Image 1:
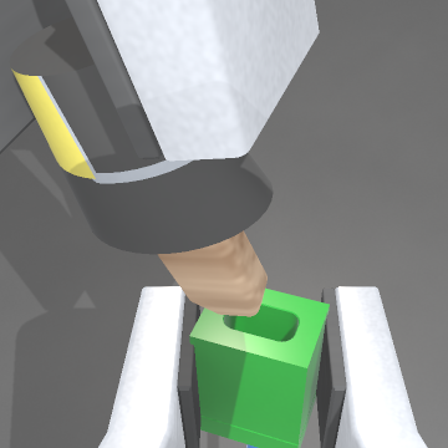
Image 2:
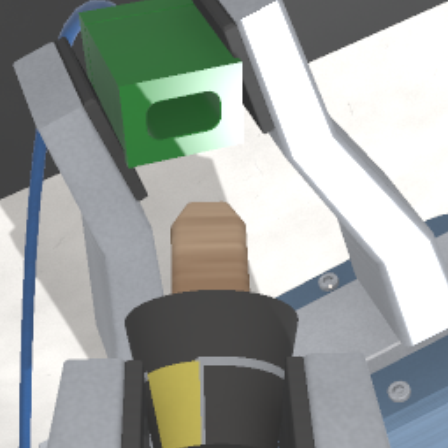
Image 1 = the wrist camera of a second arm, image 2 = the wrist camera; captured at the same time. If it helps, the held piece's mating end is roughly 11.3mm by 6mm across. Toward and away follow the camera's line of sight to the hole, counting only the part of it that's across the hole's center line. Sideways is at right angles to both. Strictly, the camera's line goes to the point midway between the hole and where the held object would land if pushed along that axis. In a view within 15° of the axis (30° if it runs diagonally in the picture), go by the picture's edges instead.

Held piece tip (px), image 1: (238, 304)
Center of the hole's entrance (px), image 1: (261, 319)
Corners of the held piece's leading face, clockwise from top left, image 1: (221, 293), (264, 295), (256, 317), (213, 314)
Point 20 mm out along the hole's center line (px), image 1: (264, 226)
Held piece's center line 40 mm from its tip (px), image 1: (92, 69)
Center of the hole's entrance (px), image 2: (184, 116)
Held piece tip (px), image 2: (207, 209)
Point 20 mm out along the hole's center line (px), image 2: (226, 184)
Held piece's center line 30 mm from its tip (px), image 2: (213, 375)
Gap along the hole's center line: 12.6 mm
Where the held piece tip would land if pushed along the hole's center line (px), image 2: (183, 167)
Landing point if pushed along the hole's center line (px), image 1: (238, 360)
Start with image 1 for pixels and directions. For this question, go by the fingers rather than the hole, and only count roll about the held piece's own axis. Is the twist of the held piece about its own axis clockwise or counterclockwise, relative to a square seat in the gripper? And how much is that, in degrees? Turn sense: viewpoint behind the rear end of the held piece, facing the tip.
0°
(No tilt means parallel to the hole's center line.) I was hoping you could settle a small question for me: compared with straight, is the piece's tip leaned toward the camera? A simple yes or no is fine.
No
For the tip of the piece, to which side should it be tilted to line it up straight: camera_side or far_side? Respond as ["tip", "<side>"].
["tip", "camera_side"]
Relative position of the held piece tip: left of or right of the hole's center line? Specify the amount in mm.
Left, 3.5 mm
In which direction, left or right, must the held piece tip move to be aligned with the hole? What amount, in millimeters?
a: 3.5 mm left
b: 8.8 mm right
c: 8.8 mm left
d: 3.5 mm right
d
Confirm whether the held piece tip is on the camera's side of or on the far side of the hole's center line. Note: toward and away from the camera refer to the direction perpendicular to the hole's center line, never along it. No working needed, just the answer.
Camera's side
